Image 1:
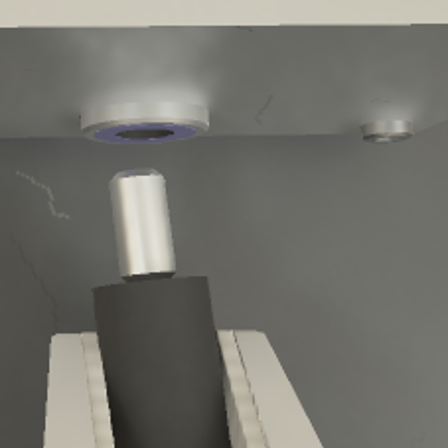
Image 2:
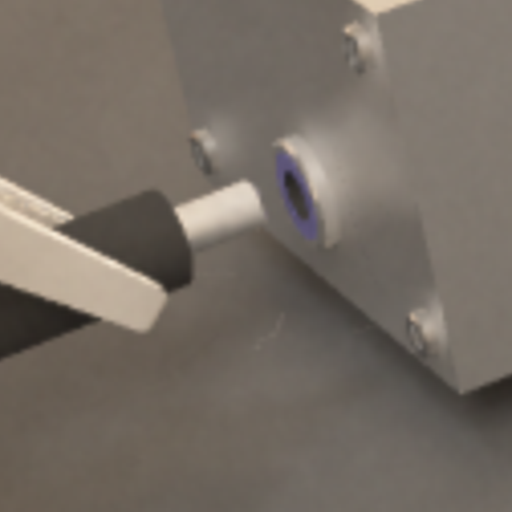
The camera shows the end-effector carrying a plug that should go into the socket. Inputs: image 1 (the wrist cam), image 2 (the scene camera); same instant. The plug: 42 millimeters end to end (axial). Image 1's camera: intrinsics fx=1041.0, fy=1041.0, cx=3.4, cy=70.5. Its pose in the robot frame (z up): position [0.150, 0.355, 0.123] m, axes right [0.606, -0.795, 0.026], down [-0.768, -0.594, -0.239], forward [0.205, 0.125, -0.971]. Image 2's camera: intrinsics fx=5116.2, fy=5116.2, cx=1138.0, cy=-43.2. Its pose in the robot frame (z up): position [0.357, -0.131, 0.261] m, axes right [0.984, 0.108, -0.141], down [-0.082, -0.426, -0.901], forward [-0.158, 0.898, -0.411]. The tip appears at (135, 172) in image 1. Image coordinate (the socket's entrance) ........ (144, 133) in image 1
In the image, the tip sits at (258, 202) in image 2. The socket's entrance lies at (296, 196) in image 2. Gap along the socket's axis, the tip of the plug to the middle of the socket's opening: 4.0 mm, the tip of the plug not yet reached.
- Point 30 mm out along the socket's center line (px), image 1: (159, 445)
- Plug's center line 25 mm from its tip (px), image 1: (168, 433)
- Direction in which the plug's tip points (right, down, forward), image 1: [-0.09, -0.96, 0.26]
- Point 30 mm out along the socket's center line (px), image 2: (42, 293)
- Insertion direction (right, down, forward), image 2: [0.84, -0.33, 0.43]
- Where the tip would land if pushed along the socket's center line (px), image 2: (291, 189)
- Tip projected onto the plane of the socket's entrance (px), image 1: (133, 133)
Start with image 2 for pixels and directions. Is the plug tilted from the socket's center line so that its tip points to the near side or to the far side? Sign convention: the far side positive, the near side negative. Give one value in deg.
4.6
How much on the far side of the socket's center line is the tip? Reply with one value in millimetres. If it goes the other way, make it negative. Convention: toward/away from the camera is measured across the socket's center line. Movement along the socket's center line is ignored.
1
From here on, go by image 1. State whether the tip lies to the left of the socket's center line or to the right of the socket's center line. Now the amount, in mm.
Left, 1 mm
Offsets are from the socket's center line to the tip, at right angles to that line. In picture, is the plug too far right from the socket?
No
